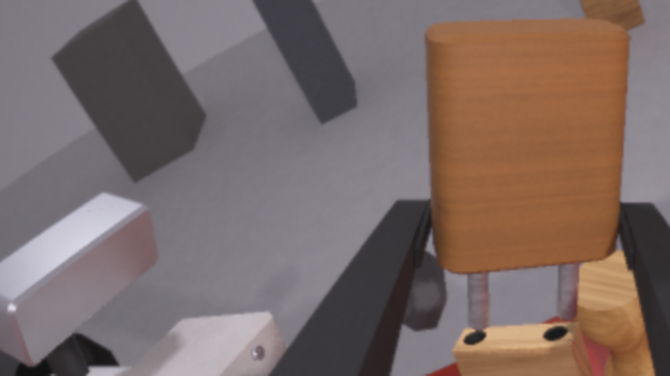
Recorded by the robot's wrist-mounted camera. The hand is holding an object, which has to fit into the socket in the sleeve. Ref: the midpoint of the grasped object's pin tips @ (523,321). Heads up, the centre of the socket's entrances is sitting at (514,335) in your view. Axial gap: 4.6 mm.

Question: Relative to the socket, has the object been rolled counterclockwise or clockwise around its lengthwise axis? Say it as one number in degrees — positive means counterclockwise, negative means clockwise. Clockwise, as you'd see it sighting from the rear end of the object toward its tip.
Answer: 29.3
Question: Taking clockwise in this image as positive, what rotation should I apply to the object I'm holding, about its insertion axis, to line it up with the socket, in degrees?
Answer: +29.3°
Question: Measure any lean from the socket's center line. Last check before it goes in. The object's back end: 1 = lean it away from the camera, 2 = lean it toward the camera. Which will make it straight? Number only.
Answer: 1
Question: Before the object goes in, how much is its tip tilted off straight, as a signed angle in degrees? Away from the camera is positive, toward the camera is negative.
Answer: +3.2°
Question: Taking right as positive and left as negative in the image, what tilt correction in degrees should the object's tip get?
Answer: 15.1°
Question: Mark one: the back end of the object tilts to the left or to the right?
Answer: right
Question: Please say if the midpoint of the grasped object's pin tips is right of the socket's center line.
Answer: Yes
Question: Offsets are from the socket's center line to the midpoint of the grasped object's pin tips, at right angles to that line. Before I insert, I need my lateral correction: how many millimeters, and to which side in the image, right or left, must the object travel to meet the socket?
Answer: 3 mm, left
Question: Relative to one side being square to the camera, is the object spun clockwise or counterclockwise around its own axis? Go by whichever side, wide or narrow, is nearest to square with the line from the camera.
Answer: Counterclockwise
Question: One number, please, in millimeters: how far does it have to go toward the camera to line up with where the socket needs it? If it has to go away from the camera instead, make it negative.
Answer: -3 mm
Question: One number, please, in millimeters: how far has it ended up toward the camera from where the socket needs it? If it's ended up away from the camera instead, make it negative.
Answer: +3 mm
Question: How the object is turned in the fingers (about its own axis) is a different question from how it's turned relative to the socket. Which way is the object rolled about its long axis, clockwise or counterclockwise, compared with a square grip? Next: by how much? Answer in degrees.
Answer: 13.6 deg counterclockwise
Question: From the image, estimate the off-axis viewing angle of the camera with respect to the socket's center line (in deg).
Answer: 58.0
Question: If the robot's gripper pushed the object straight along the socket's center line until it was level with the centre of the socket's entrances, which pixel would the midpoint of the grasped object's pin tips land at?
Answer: (529,338)
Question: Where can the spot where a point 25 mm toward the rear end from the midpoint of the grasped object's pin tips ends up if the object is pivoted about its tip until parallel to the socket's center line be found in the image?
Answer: (490,216)
